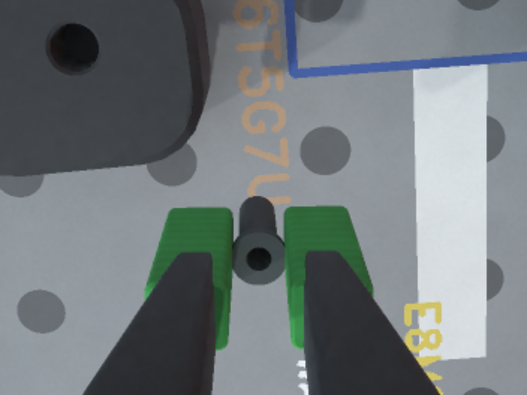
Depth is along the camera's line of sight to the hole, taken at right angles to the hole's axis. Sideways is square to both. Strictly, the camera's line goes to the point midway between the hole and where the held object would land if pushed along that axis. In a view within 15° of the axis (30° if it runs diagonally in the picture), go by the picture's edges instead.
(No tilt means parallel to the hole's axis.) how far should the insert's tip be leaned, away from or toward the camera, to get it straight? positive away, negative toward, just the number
-2°
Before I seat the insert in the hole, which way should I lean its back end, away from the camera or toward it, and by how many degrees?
Away from the camera, by 2 degrees.
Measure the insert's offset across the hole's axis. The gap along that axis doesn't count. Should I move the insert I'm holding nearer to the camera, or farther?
I should move it nearer.
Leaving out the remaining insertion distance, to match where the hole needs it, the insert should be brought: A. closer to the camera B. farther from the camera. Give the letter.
A
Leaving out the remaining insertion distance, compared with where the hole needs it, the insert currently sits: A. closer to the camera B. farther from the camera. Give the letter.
B
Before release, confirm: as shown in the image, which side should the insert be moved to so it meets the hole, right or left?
Left
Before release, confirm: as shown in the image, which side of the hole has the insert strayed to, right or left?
Right
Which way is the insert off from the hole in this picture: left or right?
right
